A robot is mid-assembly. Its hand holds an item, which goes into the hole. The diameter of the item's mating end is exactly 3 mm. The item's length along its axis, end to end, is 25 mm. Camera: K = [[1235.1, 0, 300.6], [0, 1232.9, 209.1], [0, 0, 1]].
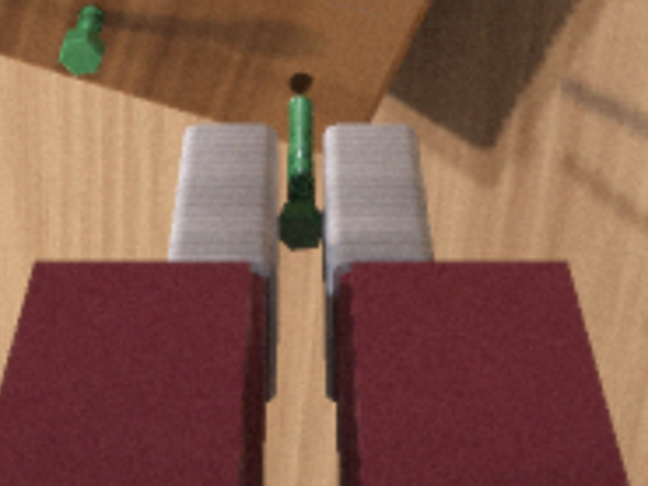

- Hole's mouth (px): (301, 83)
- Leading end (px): (301, 105)
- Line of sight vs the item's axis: 32°
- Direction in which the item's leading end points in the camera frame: [0.00, -0.60, 0.80]
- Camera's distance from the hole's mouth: 15.5 cm
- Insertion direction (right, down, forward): [0.01, -0.63, 0.78]
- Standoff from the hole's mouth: 0.0072 m
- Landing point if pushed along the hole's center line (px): (301, 72)
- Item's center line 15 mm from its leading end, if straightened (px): (299, 182)

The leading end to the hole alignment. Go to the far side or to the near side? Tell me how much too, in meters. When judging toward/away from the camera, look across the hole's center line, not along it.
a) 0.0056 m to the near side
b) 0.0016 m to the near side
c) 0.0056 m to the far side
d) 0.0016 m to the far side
d

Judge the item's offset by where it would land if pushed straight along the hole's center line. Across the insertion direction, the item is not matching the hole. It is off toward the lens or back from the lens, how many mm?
Toward the lens, 1.6 mm.

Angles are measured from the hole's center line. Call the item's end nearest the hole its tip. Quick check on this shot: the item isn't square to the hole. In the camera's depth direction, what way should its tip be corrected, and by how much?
Toward the camera, 2°

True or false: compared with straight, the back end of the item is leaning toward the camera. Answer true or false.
true
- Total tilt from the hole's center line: 2°
